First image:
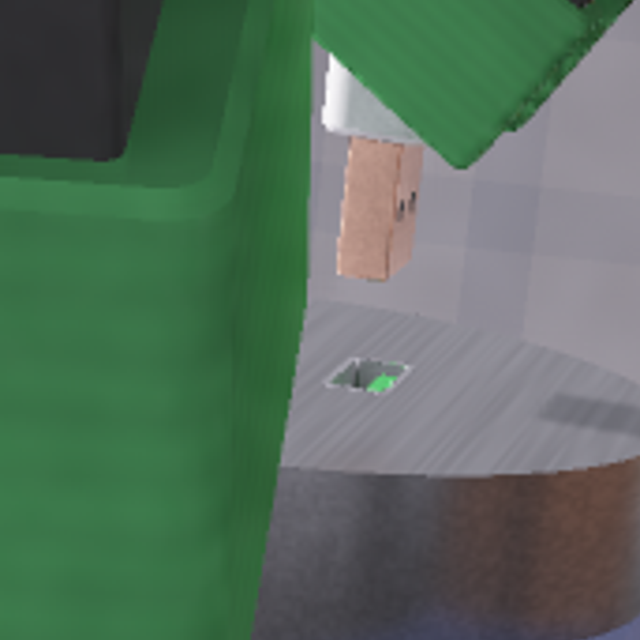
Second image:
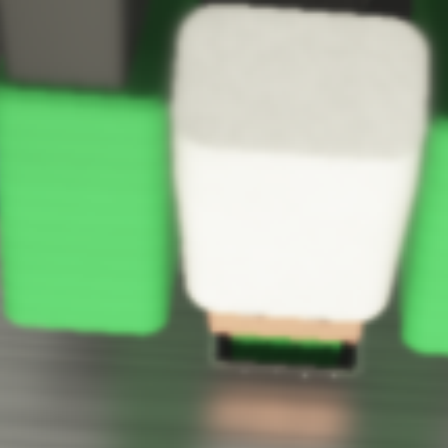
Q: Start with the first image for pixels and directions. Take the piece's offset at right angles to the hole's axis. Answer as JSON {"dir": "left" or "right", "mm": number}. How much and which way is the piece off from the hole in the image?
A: {"dir": "left", "mm": 1}
